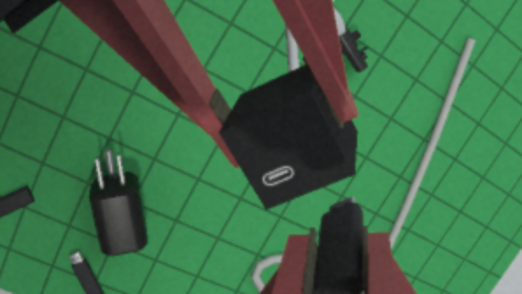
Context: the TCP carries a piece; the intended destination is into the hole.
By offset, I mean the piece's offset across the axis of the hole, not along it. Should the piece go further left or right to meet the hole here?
left
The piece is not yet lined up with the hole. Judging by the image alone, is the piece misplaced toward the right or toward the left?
Toward the right
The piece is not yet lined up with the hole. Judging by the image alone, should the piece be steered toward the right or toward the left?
Toward the left
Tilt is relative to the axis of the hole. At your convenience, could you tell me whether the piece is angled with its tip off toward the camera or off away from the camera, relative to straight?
Away
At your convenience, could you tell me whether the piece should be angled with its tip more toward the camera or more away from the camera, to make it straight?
Toward
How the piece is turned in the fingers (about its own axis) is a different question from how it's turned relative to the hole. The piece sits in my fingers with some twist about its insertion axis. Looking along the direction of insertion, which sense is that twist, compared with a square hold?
Counterclockwise
